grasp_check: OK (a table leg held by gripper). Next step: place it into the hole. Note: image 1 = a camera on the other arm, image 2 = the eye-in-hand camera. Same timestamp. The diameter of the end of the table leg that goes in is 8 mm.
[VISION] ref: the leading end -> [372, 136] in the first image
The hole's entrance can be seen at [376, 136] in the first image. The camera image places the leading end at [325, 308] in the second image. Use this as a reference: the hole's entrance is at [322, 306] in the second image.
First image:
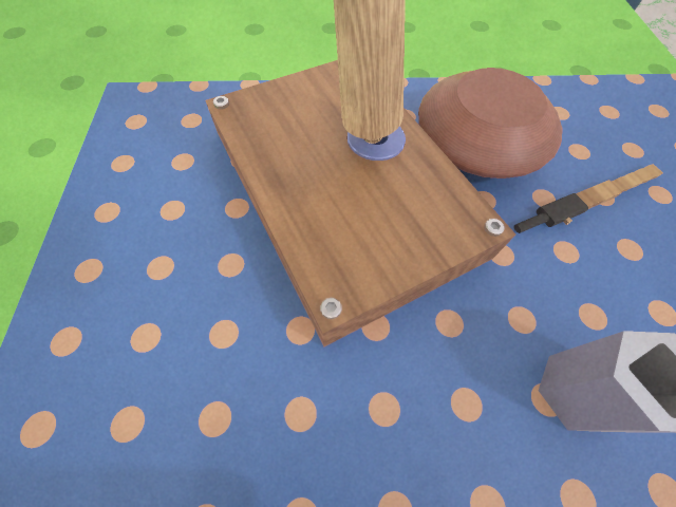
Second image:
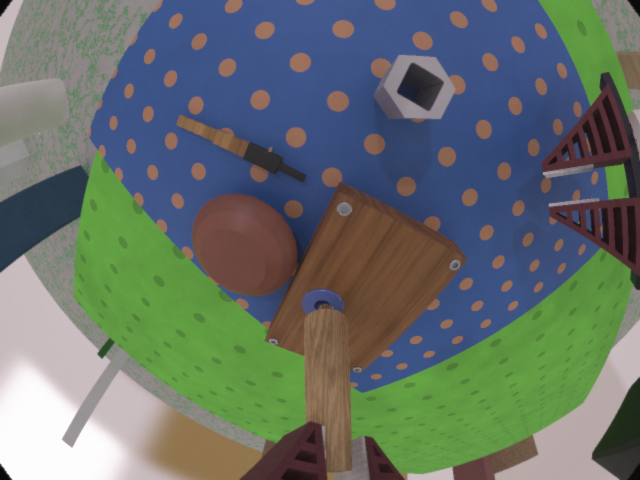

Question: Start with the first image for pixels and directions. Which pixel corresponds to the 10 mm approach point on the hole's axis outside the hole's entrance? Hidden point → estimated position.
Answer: [379, 115]
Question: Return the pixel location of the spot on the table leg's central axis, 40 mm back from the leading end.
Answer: [369, 33]
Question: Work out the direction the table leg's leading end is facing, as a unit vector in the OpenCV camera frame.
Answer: [0.11, 0.43, 0.90]
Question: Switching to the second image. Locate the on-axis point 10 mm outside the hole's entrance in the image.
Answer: [320, 319]
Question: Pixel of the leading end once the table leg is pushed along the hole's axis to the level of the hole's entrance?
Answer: [325, 307]
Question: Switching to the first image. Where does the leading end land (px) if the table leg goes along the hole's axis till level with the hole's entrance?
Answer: [372, 137]
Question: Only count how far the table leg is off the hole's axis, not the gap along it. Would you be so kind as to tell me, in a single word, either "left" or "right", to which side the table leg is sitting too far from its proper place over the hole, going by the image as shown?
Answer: left
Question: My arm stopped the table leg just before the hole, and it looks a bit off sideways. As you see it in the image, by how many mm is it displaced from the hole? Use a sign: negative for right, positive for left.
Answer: +1 mm
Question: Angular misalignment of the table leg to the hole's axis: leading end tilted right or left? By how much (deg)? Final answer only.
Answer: right, 7.3°
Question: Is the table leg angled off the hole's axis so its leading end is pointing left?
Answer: no
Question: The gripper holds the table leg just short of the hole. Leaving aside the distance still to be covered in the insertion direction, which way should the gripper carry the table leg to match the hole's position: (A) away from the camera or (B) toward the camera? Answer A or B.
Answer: A
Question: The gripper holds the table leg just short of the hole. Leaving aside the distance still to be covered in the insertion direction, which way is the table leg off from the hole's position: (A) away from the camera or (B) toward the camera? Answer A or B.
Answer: B
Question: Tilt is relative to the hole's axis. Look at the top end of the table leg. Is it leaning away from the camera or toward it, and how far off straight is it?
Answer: Toward the camera, 3.4 degrees
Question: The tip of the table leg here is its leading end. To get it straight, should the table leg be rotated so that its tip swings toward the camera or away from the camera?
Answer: Toward the camera
